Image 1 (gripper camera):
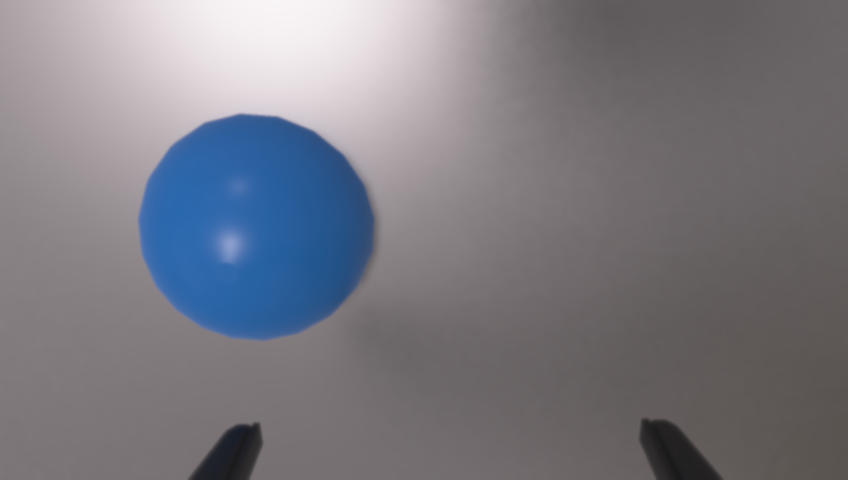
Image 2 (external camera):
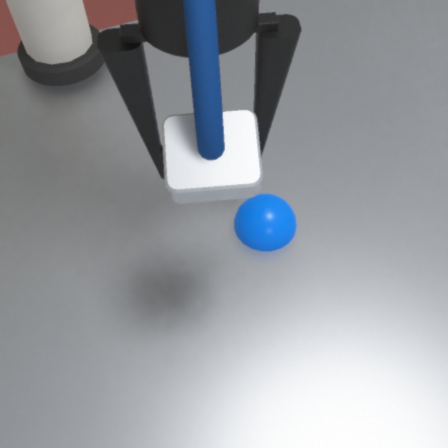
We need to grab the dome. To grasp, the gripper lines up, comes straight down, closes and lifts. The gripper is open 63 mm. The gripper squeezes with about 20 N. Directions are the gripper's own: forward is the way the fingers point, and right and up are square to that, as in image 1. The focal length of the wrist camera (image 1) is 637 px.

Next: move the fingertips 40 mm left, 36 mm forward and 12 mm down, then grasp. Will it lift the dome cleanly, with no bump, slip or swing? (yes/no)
no

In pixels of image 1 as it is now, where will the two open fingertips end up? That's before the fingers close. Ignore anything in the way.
[138, 376] and [412, 372]
